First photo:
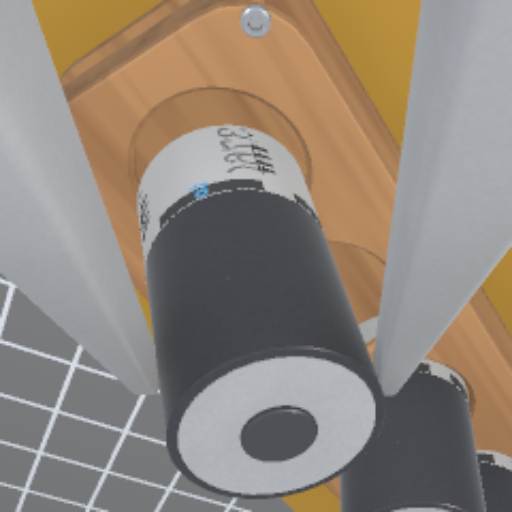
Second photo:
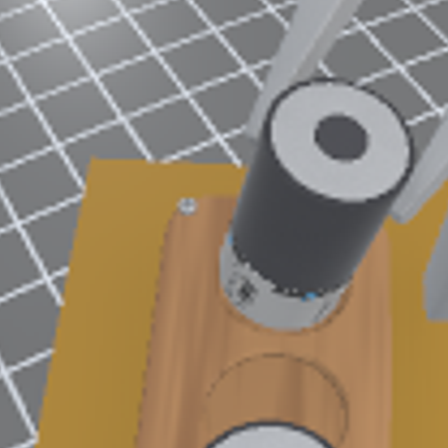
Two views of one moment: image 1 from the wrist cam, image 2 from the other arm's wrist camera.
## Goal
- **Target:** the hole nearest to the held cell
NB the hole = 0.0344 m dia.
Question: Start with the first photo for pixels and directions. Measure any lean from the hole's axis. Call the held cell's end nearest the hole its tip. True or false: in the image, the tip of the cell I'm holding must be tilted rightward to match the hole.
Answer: True

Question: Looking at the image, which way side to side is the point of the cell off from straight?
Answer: Left

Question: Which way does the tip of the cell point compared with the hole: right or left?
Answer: Left

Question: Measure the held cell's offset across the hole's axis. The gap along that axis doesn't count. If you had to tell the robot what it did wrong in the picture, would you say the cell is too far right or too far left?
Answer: I'd say it's too far right.

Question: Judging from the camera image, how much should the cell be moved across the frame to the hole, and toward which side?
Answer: 1.1 mm toward the left

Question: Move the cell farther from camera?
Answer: No

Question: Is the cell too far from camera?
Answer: Yes

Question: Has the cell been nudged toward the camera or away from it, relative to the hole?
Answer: Away from it
